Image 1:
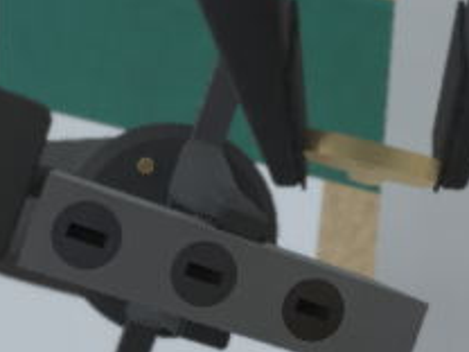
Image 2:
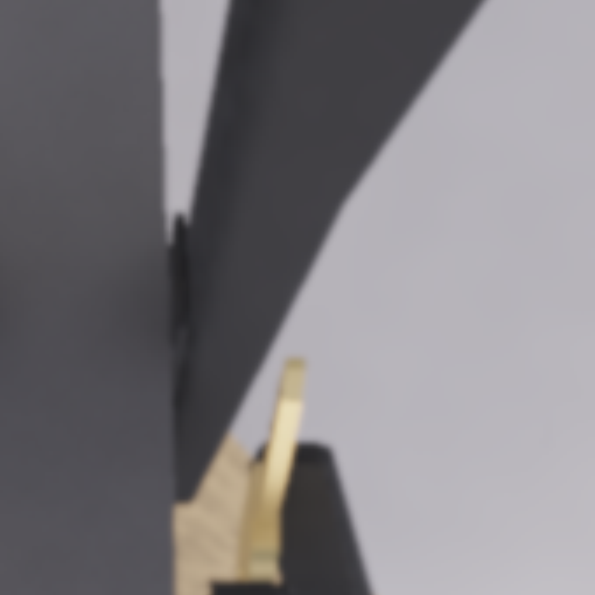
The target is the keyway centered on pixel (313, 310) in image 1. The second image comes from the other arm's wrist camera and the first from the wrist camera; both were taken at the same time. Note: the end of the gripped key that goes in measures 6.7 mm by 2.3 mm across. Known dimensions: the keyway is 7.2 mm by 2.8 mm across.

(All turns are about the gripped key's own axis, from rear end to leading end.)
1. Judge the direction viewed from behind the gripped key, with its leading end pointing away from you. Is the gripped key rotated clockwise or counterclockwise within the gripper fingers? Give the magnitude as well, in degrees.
13° clockwise
